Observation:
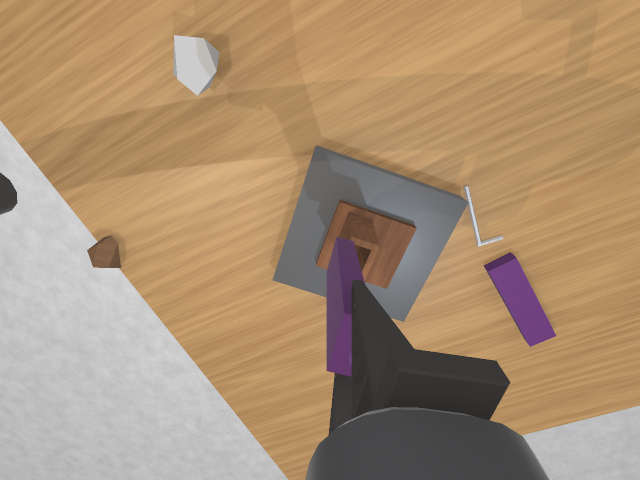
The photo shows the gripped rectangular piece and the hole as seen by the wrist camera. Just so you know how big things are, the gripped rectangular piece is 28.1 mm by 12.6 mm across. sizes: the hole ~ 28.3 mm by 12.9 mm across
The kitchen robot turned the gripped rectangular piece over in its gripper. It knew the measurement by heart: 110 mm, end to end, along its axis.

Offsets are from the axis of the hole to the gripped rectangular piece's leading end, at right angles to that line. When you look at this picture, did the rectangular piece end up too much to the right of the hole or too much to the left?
left
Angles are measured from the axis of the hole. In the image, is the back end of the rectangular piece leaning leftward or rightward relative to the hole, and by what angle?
Rightward, 2.5°
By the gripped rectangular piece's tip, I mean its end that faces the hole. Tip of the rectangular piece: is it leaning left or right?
Left.
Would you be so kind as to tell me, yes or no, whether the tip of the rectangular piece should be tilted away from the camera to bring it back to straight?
No
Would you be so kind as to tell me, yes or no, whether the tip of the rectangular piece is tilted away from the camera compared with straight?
Yes
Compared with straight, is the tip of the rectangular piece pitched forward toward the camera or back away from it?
The tip is pitched back away from the camera.
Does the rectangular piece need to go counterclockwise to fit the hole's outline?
No
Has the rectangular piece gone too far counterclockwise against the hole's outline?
Yes
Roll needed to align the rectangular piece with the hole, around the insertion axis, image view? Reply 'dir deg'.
cw 4.7
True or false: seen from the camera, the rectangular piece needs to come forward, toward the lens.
False
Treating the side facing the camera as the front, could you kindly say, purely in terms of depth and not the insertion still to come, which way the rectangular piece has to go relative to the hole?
Toward the back
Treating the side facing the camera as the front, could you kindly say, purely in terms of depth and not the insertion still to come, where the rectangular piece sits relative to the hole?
In front of it
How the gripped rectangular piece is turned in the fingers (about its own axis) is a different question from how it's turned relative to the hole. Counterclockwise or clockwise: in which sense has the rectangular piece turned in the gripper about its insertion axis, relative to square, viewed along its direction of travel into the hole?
Clockwise
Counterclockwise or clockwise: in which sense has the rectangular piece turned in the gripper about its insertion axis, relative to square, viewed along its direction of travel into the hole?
Clockwise
